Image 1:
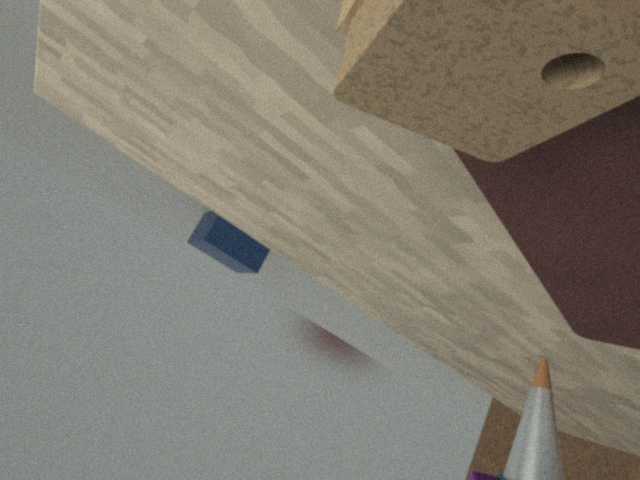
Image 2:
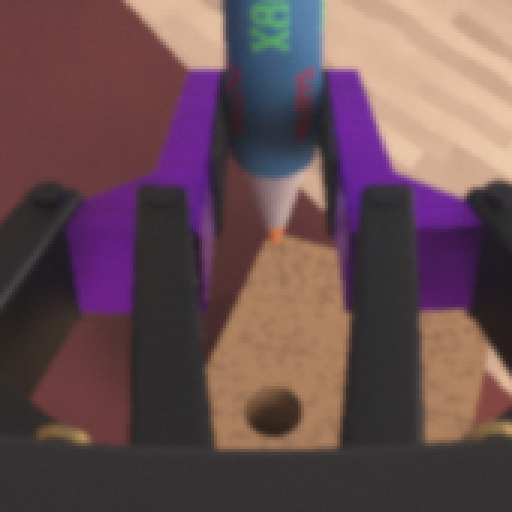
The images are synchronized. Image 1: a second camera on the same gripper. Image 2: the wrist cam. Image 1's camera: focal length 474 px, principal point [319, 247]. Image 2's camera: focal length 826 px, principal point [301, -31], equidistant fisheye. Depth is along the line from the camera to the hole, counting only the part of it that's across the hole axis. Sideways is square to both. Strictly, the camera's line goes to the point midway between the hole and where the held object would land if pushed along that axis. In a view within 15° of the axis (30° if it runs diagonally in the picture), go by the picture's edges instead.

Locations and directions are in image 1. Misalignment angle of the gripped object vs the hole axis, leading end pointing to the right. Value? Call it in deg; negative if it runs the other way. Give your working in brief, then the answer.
Leading end at [544, 358]
20 mm back along its center line: [537, 438]
If it were straight, that would be at [535, 438]
The difference has a component of 1.4 px to the right
At about 4.5 px/mm, that's 1.4 / 4.5 = 0.3 mm
Its back end leans asin(0.3 / 20) = 1° that way, so its leading end points to the left
Final answer: -1
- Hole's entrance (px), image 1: [572, 71]
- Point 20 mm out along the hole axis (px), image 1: [566, 130]
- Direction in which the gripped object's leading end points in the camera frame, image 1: [0.20, -0.95, 0.24]
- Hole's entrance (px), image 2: [273, 410]
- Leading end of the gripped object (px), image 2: [274, 241]
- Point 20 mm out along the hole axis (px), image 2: [274, 381]
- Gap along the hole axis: 86.8 mm
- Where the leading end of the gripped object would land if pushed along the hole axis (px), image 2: [271, 409]
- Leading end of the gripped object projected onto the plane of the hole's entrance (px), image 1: [573, 73]
